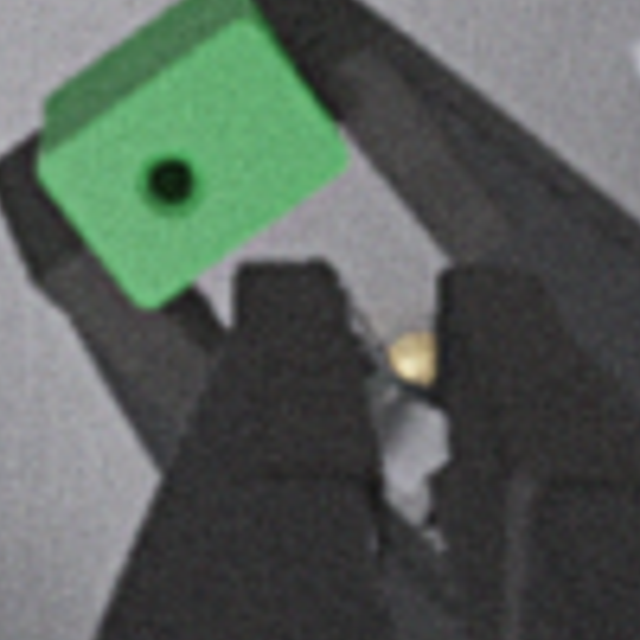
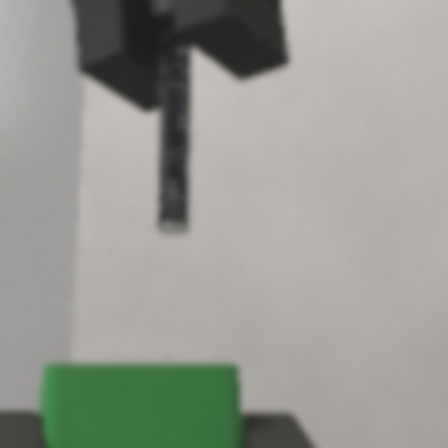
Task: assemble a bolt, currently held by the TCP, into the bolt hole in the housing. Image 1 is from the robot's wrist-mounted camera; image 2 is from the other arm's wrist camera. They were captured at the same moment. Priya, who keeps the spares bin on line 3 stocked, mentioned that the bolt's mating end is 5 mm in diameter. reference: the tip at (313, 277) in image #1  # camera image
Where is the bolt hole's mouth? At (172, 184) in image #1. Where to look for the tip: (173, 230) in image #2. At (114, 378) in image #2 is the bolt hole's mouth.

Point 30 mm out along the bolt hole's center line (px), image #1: (190, 282)
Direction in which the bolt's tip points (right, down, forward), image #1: [-0.10, -0.13, 0.99]
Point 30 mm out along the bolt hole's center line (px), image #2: (109, 189)
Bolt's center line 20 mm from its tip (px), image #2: (175, 104)
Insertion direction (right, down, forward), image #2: [0.00, 0.94, -0.35]
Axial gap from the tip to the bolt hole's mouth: 19.7 mm
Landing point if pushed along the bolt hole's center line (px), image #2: (178, 362)
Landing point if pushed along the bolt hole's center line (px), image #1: (291, 213)
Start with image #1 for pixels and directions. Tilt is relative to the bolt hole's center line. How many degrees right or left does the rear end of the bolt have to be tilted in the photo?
3.7° left.
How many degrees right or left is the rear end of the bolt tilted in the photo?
3.7° right.
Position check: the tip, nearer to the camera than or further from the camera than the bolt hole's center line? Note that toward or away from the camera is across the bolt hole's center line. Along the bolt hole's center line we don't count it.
Further
